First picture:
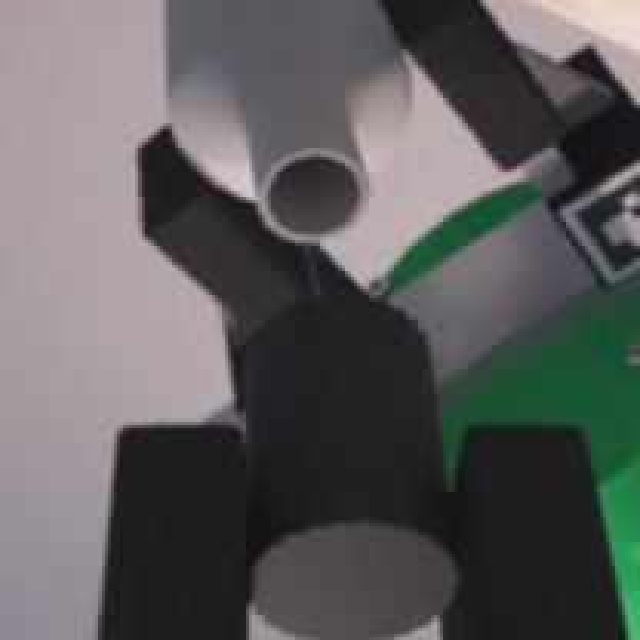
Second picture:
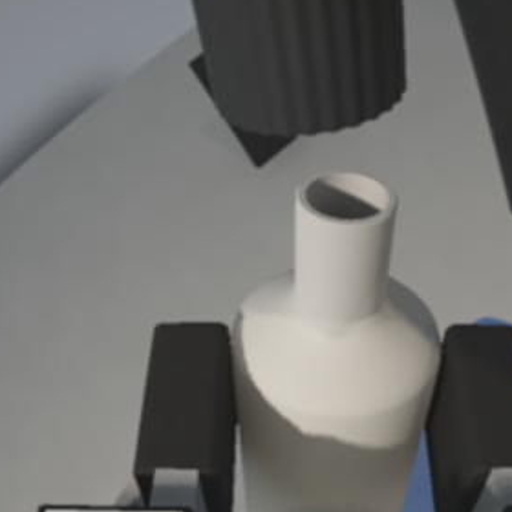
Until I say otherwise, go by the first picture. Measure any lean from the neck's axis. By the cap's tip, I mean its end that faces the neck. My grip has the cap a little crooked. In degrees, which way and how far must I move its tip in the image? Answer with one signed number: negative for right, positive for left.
5.6°
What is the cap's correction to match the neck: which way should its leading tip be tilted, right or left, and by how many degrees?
Left, 5.6 degrees
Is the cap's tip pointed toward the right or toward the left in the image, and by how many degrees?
Toward the right, 5.6°
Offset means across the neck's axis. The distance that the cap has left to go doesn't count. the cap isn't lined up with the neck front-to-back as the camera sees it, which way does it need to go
forward, toward the camera
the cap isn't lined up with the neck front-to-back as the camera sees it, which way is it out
back, away from the camera
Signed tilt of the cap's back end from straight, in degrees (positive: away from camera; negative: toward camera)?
+5.0°
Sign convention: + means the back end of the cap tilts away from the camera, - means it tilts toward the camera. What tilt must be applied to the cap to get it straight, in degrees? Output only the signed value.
-5.0
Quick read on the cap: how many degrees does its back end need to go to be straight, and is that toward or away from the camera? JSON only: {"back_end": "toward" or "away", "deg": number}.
{"back_end": "toward", "deg": 5.0}
